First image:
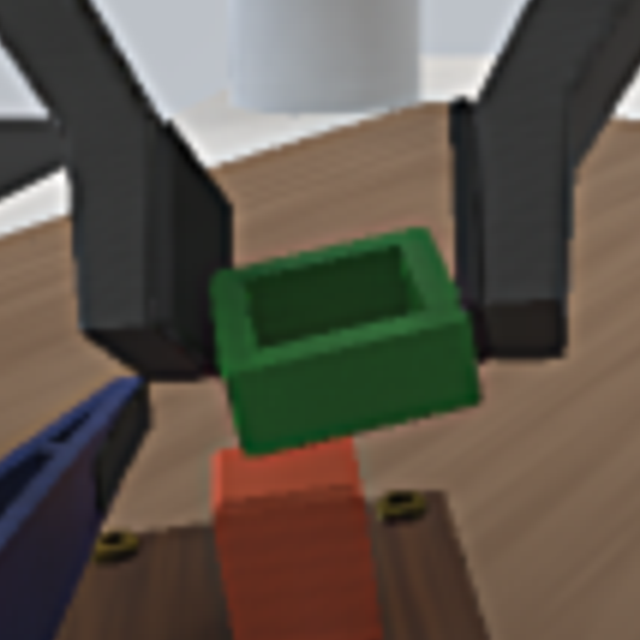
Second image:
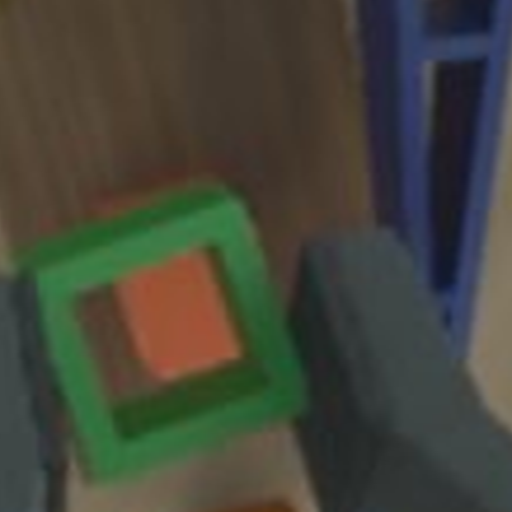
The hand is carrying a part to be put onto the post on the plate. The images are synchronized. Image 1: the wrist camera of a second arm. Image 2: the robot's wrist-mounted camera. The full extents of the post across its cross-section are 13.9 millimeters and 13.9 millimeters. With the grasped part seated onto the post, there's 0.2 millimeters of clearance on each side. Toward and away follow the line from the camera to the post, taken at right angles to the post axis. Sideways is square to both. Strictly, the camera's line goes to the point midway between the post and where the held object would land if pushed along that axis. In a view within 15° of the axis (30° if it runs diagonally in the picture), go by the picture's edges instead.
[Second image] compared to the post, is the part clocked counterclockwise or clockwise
counterclockwise
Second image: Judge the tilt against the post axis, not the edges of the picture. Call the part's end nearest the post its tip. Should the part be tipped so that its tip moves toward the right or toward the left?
Its tip should move toward the right.
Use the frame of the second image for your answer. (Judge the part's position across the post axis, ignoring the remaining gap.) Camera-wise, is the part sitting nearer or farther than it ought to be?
nearer
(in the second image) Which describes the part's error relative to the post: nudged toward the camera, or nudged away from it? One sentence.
It's nudged toward the camera.
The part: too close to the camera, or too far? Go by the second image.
Too close
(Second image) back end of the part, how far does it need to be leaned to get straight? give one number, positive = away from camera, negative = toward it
+6°
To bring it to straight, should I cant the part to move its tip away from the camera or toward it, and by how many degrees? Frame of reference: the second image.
Tip toward the camera, 6°
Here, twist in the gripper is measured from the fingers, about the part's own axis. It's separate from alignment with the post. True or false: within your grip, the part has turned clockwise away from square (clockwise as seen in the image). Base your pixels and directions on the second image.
False
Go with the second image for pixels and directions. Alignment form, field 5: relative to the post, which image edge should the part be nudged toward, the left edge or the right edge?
Right edge
